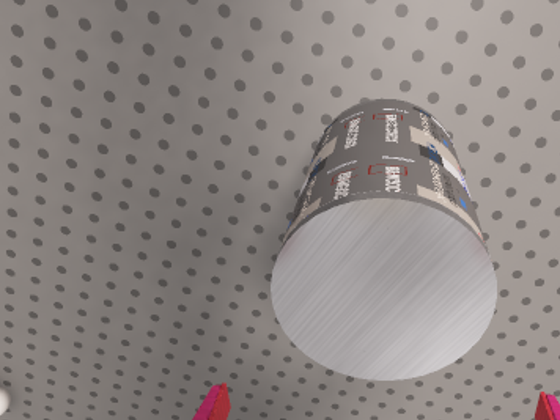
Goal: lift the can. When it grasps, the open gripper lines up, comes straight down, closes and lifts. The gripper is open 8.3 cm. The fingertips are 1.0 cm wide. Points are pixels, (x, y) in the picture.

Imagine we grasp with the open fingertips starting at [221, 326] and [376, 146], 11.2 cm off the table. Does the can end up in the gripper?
No.
